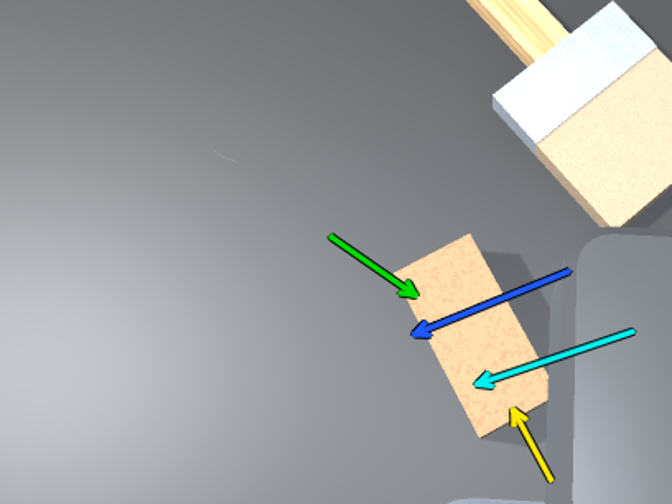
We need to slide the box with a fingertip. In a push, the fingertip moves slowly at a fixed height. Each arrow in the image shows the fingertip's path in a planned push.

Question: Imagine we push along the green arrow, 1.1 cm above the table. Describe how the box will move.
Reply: It slides along with almost no turn.

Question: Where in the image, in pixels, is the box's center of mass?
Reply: (475, 337)

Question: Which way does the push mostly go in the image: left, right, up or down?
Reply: right
